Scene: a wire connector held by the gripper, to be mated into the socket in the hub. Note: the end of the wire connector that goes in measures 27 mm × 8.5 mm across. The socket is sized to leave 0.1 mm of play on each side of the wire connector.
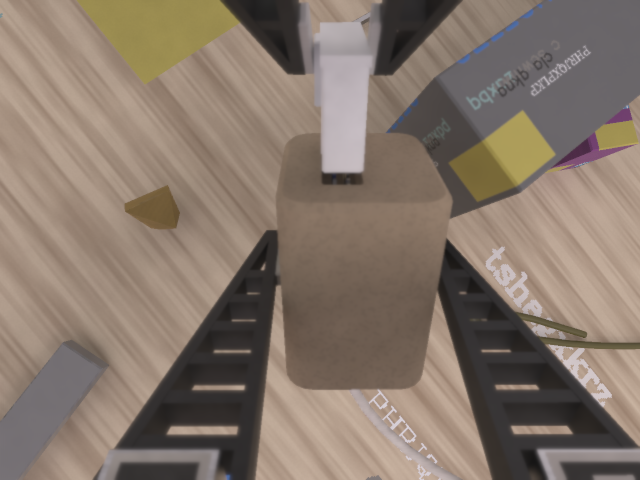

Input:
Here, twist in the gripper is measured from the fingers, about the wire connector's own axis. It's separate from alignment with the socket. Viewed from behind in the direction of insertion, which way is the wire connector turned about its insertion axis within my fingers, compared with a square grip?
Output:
Anticlockwise
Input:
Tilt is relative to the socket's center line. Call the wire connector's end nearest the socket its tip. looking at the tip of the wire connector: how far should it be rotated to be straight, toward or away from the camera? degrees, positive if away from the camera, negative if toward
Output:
-4°
